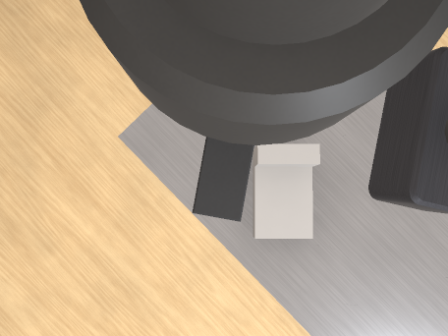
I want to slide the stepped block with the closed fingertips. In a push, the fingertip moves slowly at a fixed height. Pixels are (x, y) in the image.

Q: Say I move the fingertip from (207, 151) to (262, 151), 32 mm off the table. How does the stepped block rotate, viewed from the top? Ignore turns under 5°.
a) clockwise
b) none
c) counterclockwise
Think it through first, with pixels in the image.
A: In the image, it goes mostly right.
The center of mass is at (282, 185). Projected to the push's height, it's at (287, 184).
The push's line passes above the center of mass.
Pushing right, above the center of mass, turns it clockwise.
Answer: a
